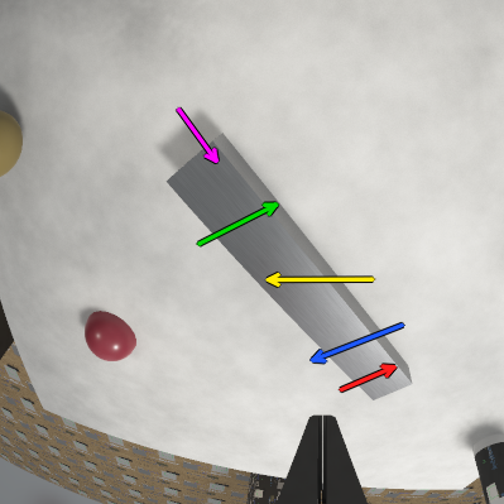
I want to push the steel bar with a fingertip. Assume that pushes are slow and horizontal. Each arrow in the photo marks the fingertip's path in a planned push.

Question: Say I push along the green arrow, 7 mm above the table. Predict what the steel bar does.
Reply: It slides, and turns clockwise by about 20° (seen from above).
